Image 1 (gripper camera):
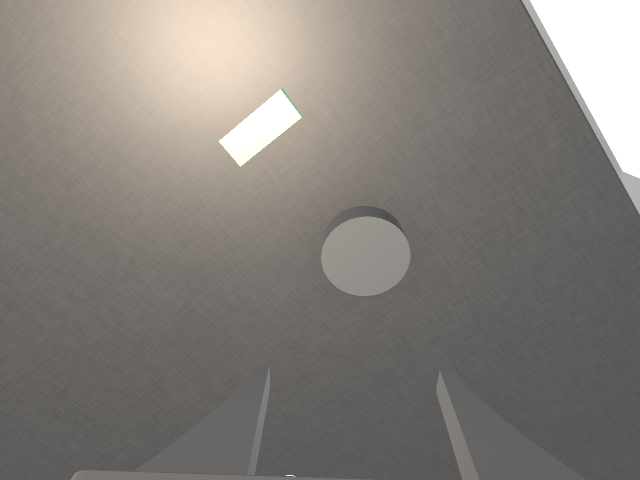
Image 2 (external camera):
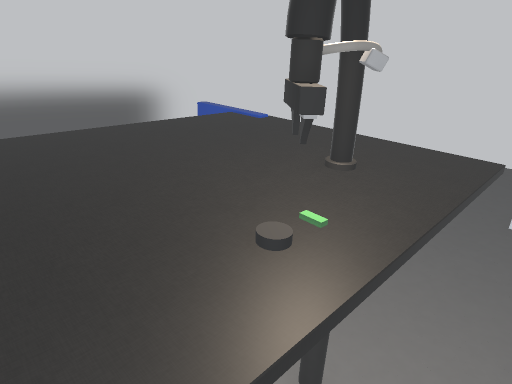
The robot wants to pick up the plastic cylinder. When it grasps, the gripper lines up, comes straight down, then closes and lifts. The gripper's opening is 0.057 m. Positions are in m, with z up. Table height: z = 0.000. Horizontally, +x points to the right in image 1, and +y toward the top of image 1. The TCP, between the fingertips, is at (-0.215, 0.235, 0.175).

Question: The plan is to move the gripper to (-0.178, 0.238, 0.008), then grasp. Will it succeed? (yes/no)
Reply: no

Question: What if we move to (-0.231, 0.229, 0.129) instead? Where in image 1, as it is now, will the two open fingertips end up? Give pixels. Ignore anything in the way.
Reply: (249, 313) and (376, 316)

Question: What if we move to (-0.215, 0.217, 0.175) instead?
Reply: (272, 413) and (431, 418)

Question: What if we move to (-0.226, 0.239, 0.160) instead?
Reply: (245, 338) and (399, 342)
